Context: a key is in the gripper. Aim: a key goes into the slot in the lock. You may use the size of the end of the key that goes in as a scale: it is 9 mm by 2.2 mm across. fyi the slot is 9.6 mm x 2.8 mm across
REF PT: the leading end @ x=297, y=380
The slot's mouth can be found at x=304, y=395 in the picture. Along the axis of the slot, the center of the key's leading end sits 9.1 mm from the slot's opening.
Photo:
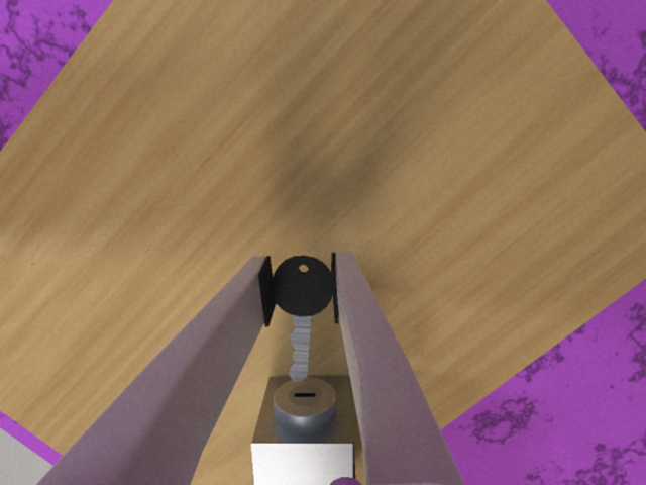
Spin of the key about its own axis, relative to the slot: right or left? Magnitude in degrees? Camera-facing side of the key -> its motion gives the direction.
0 deg
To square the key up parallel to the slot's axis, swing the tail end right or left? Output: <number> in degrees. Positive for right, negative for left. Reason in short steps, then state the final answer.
Leading end at x=297, y=380
50 mm back along its center line: x=303, y=272
If it were straight, that would be at x=292, y=274
The difference has a component of 11.6 px right
At about 2.43 px/mm, that's 11.6 / 2.43 = 4.8 mm
Its tail end leans asin(4.8 / 50) = 6° that way, so its leading end points left
Answer: -6
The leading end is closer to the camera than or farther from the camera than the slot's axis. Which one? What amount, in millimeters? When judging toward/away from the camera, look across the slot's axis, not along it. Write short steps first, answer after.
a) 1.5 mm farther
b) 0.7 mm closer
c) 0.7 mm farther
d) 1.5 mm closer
Leading end at x=297, y=380, slot at x=304, y=395
Gap along the axis ≈ 9.1 mm
Pushed straight in, it lands at x=297, y=397
Its miss has a component of 2.1 px closer to the camera
Scale that way ≈ 1.41 px/mm
Offset = 2.1 / 1.41 = 1.5 mm
Answer: d
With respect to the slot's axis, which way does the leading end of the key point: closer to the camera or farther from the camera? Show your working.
If it were straight, the key would be seen about 55° from end-on
It's seen about 59° from end-on
Its tail end leans 59 - 55 = 4° farther from the camera, so its leading end points closer to the camera
Answer: closer
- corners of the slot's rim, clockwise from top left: x=294, y=393, x=315, y=393, x=315, y=397, x=293, y=397
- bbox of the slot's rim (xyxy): [293, 393, 315, 397]
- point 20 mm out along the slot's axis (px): x=303, y=356
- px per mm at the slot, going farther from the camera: 1.4
